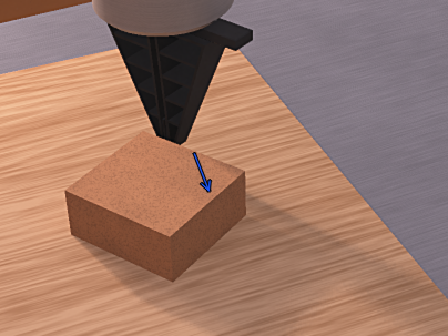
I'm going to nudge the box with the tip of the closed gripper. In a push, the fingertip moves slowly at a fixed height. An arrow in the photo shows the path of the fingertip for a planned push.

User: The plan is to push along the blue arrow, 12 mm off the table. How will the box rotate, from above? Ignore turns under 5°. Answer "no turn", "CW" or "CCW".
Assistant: CW
